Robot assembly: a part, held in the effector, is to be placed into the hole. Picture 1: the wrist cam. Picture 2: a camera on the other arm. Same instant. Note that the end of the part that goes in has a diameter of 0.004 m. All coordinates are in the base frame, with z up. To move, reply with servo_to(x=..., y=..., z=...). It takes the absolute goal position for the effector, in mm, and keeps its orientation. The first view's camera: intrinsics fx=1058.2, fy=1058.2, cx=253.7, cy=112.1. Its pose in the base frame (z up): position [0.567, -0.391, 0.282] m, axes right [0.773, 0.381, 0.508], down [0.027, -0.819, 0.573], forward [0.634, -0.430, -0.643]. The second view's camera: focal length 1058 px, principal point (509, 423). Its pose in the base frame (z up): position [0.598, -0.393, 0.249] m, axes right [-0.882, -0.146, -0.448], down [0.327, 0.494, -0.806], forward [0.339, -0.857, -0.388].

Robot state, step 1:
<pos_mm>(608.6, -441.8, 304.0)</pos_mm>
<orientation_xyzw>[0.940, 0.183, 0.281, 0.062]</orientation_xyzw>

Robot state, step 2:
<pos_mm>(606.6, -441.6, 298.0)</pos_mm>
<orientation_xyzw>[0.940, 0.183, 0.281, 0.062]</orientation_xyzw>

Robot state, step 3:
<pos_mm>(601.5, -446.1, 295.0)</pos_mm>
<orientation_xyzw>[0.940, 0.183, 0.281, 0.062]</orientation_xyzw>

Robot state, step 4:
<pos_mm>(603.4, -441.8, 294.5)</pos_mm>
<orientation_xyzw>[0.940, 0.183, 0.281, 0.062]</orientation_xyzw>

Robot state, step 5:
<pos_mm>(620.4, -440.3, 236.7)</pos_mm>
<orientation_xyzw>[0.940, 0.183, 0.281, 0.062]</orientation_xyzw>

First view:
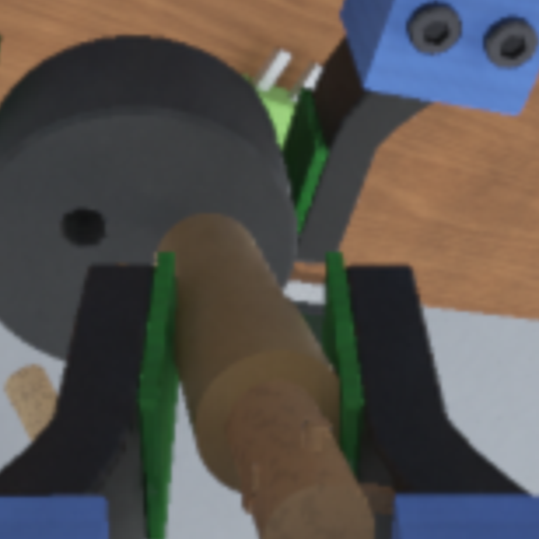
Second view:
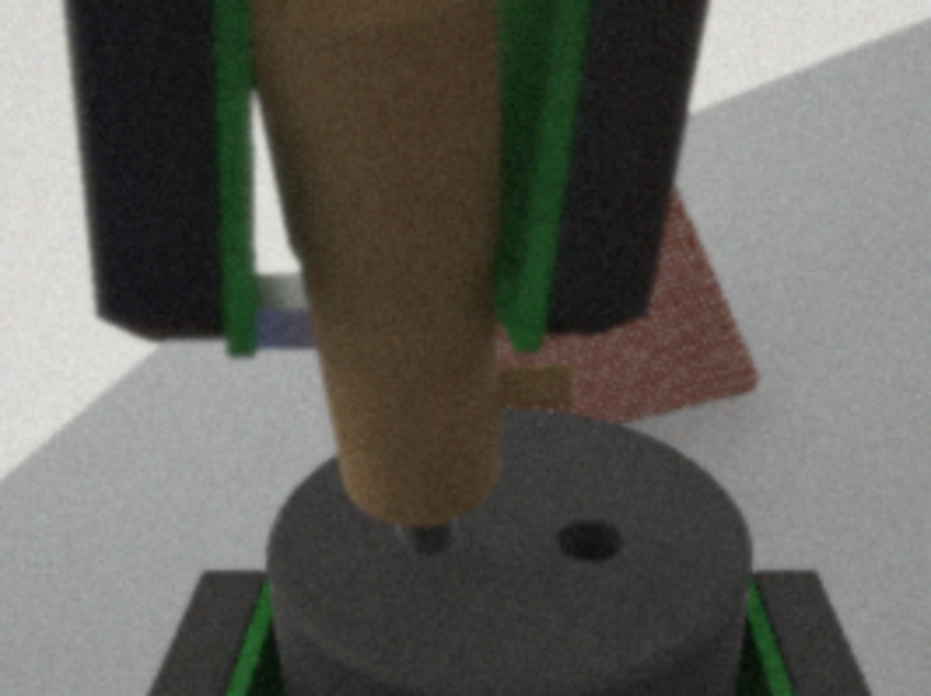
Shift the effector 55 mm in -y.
servo_to(x=620.4, y=-495.3, z=236.7)
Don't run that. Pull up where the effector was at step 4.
(603.4, -441.8, 294.5)
